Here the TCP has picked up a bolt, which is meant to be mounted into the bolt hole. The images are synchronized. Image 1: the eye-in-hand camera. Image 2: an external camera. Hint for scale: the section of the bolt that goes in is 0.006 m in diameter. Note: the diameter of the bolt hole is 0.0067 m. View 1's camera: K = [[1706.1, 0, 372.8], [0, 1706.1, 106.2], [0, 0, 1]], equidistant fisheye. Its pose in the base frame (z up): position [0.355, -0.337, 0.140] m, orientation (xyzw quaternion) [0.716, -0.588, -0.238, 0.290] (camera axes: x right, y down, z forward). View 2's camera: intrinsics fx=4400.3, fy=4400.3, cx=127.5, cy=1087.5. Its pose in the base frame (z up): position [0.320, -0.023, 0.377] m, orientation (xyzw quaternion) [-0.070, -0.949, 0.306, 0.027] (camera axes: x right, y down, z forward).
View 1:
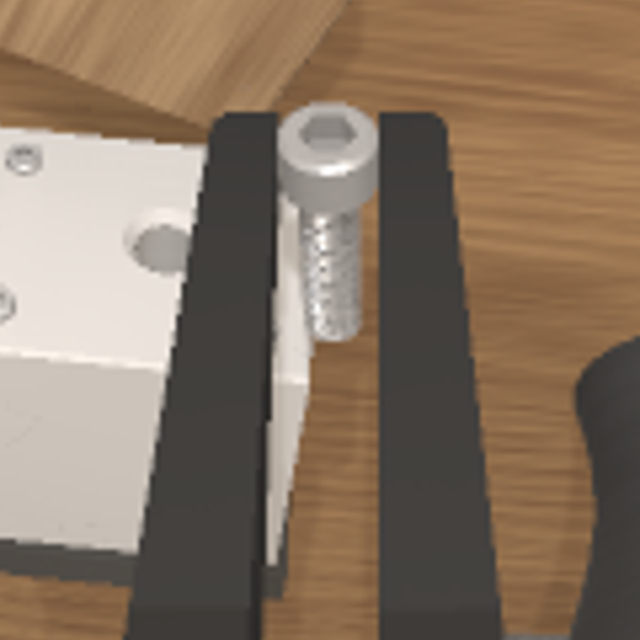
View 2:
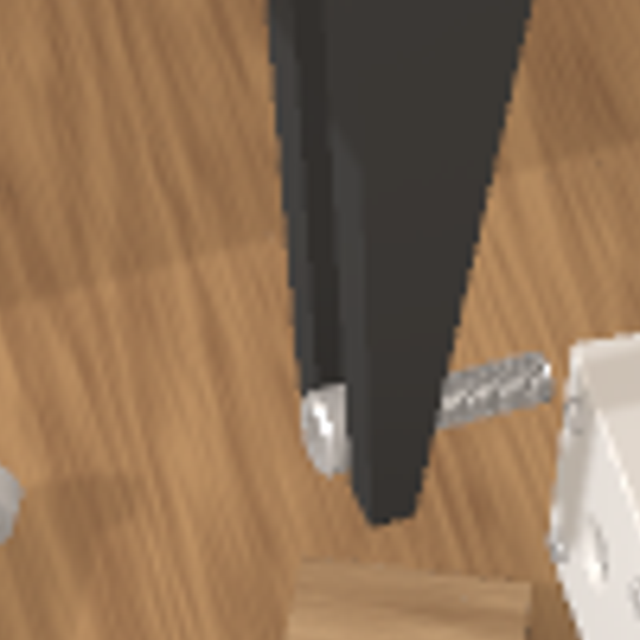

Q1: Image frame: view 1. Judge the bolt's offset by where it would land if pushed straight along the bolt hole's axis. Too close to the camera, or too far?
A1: Too close.
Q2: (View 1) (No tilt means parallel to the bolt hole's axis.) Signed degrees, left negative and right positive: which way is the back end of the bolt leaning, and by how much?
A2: -8°
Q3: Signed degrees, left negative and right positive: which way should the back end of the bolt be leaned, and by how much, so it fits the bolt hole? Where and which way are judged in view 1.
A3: +8°
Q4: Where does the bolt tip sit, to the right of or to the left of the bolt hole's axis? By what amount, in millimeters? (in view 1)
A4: right, 18.3 mm
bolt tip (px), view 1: (332, 321)
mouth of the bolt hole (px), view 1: (166, 240)
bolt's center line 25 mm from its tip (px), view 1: (327, 149)
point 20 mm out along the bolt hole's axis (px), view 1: (177, 107)
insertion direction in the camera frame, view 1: [-0.14, 0.71, 0.69]
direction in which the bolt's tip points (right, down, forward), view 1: [0.00, 0.72, 0.69]
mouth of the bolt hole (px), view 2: (595, 556)
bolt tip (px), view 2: (543, 376)
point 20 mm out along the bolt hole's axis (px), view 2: (418, 582)
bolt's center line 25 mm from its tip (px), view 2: (332, 431)
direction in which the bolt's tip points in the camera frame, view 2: [0.94, -0.27, 0.20]
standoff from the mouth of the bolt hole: 2.0 mm
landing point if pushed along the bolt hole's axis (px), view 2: (561, 373)
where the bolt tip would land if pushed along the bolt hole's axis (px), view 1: (330, 333)
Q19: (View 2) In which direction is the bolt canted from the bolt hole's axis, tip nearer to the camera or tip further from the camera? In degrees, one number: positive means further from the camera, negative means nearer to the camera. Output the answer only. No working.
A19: 5
